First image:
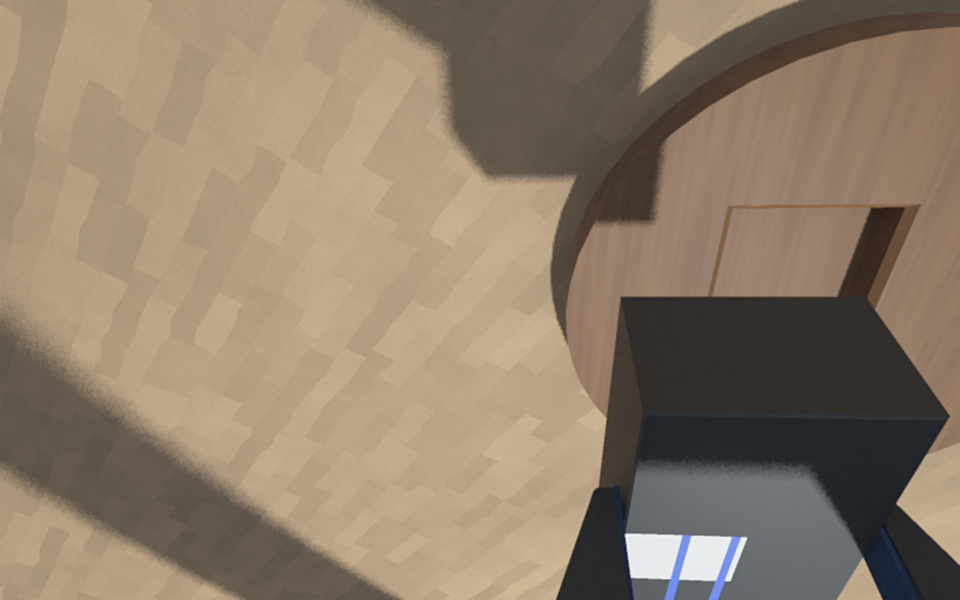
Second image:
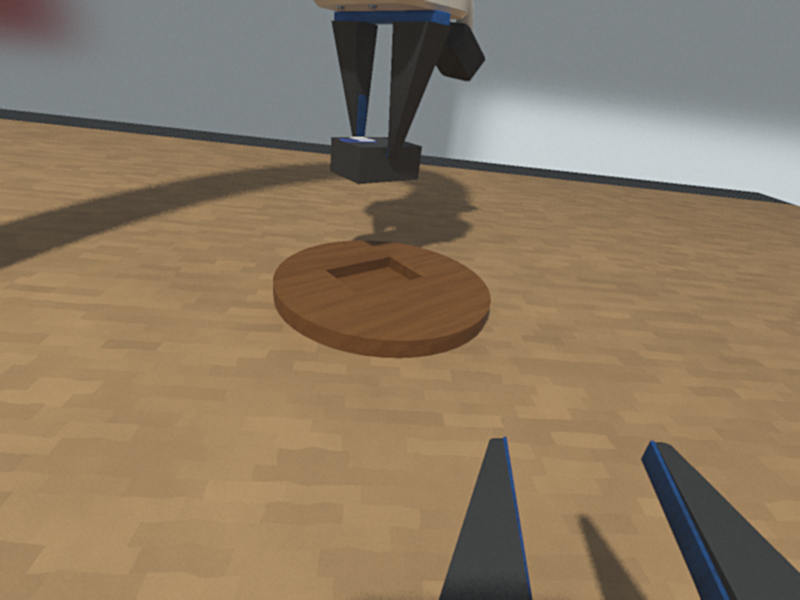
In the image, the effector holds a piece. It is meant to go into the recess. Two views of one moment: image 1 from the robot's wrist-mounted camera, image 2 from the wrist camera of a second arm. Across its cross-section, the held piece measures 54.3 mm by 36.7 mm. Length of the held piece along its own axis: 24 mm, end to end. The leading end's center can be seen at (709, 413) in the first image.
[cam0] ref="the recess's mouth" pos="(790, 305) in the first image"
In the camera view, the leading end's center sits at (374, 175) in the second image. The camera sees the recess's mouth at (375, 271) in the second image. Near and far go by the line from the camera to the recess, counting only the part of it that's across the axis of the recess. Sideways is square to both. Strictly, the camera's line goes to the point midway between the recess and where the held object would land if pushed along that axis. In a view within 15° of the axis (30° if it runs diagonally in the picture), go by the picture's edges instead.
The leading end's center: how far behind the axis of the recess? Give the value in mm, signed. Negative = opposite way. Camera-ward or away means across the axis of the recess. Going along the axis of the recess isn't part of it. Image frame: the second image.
43
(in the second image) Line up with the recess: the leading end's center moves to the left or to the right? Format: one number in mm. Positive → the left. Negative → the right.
-7
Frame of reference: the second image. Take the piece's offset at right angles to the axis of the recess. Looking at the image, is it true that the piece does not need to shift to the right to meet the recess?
No
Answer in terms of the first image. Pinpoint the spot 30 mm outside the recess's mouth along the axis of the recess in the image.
(833, 386)
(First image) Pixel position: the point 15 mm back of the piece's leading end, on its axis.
(731, 484)
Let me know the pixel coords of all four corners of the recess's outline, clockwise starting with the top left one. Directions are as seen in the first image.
(734, 212), (909, 211), (836, 382), (695, 380)
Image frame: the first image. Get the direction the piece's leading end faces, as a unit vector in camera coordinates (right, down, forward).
[0.06, -0.60, 0.79]
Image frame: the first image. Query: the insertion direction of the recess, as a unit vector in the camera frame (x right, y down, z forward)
[0.06, -0.60, 0.80]
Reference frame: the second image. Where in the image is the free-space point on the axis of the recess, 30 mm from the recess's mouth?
(379, 231)
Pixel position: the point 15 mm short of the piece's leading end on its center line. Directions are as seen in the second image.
(376, 154)
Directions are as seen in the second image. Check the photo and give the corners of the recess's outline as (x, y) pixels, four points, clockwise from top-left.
(325, 267), (390, 254), (424, 274), (357, 292)
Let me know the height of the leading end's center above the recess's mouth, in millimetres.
58
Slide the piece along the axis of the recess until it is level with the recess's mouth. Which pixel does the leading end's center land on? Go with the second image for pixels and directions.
(368, 248)
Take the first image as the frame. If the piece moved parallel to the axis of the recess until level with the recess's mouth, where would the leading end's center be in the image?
(656, 240)
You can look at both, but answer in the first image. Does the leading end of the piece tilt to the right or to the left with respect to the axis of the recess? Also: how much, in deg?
0°
